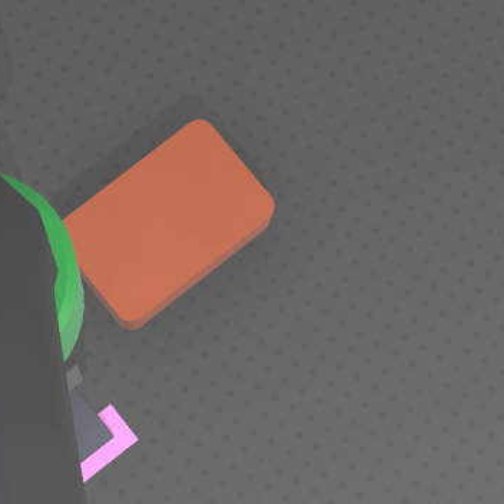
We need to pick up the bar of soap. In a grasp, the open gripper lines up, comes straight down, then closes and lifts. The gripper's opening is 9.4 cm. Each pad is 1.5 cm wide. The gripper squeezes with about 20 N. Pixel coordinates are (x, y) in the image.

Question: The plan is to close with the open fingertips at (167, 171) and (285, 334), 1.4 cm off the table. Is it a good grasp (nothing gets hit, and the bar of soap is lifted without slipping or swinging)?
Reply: No
